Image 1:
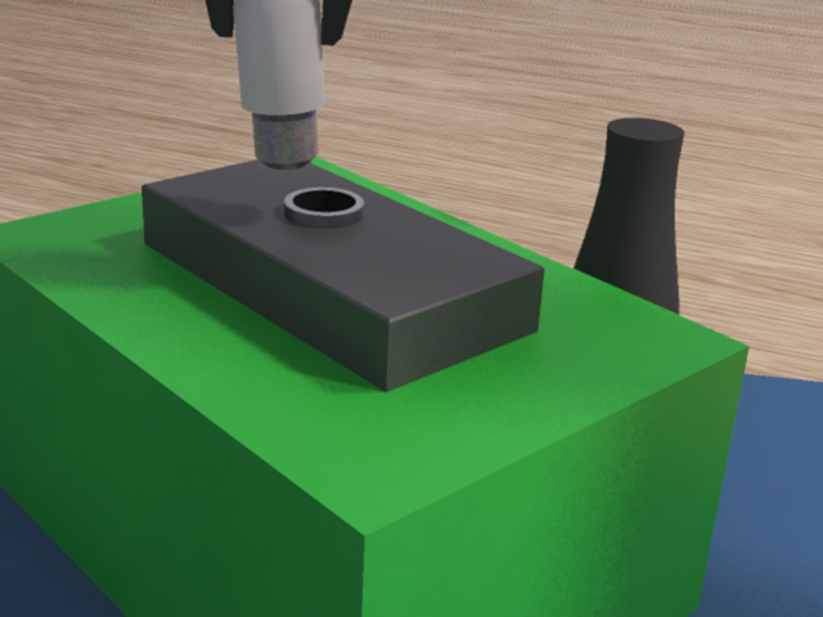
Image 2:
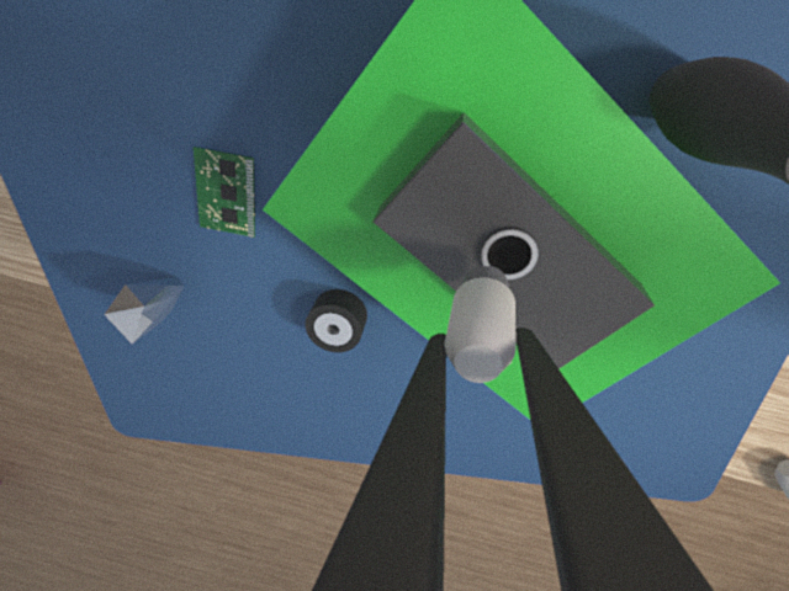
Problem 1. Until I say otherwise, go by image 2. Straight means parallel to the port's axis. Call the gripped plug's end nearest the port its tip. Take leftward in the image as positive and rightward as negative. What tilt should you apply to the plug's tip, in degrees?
4°
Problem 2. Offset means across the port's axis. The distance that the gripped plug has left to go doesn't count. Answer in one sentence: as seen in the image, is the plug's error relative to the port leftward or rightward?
Its error is leftward.
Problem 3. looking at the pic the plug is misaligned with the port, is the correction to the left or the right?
to the right
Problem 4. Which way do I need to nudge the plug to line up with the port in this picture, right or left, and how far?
Right, 8.5 mm
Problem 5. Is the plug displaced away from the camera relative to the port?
Yes
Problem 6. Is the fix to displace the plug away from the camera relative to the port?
No
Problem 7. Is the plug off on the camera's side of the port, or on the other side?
the other side
